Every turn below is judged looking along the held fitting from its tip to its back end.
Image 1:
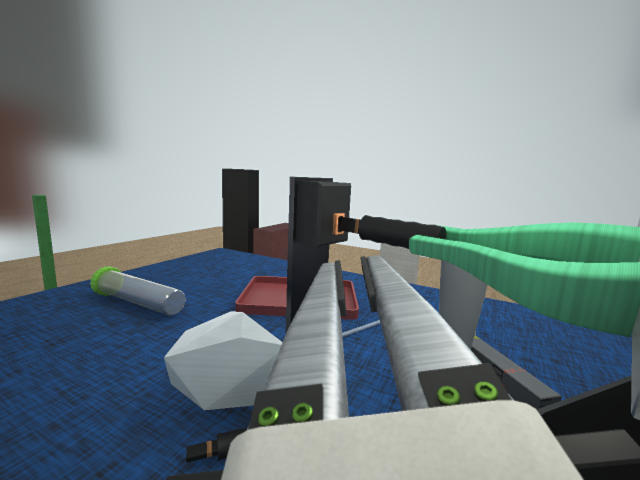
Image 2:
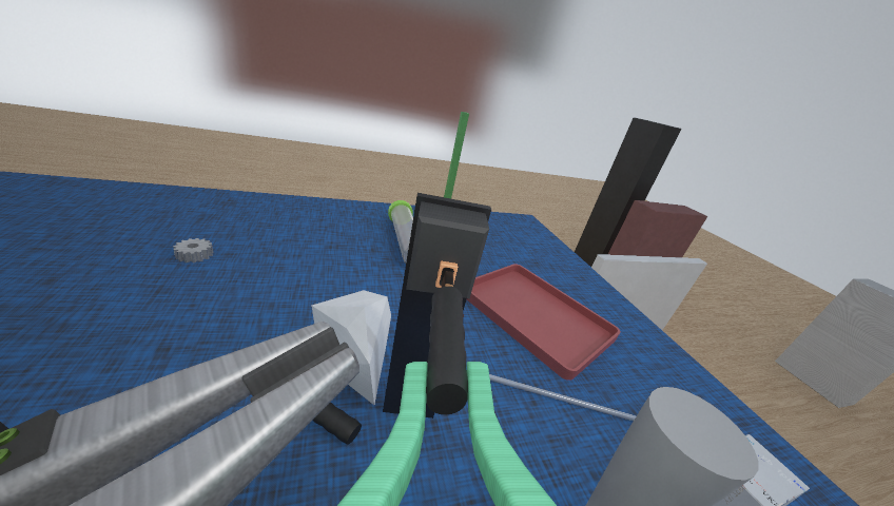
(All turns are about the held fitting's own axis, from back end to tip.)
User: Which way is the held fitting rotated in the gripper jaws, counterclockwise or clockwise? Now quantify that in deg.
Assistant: counterclockwise, 15°
